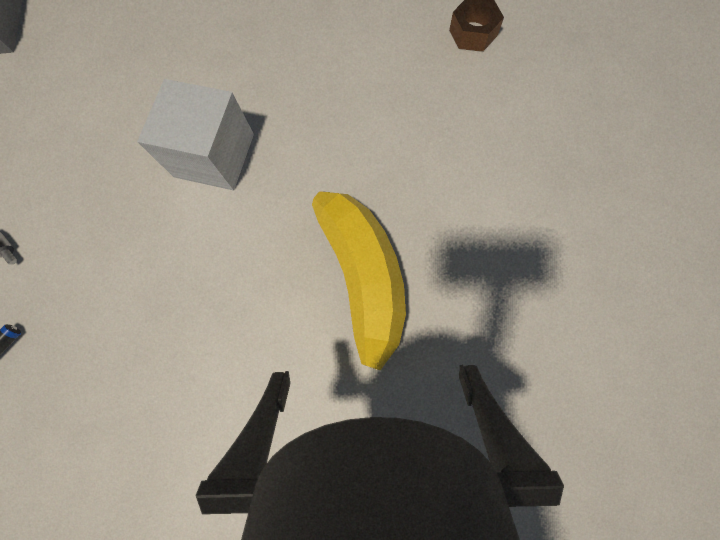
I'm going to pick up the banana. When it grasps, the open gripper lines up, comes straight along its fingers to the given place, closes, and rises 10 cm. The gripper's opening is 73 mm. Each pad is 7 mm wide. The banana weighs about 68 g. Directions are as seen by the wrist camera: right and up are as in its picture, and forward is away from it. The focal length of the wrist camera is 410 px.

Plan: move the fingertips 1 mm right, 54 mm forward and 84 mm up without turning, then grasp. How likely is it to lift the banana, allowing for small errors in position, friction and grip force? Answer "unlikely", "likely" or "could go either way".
unlikely

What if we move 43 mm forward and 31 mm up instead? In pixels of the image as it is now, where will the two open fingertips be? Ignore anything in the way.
(303, 299) and (439, 293)

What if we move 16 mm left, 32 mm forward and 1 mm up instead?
(269, 359) and (412, 353)

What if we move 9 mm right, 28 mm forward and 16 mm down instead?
(316, 394) and (462, 389)

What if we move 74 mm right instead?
(461, 376) and (633, 370)

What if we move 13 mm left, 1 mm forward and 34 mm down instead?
(259, 453) and (427, 448)

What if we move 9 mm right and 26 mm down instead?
(310, 436) and (480, 431)
